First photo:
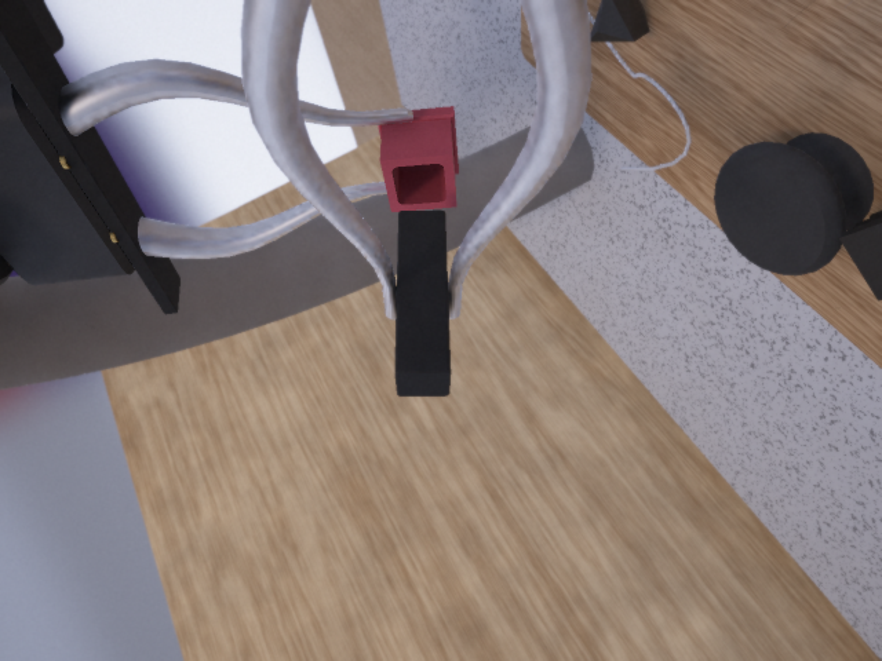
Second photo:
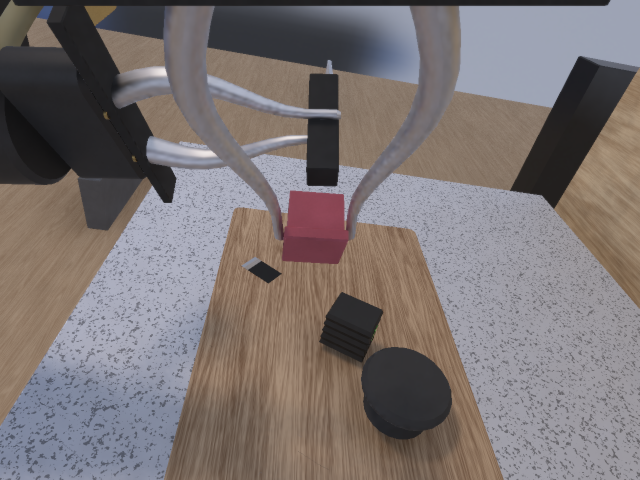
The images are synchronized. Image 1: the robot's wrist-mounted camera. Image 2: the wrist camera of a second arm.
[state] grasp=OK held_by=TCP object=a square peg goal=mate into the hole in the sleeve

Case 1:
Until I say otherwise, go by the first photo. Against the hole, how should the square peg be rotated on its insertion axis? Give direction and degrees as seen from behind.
Anticlockwise 6°
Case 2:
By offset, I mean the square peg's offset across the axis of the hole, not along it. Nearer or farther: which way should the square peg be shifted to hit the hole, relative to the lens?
Nearer
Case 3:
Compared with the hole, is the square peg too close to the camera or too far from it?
Too far
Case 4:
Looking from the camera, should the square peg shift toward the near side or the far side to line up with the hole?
Near side
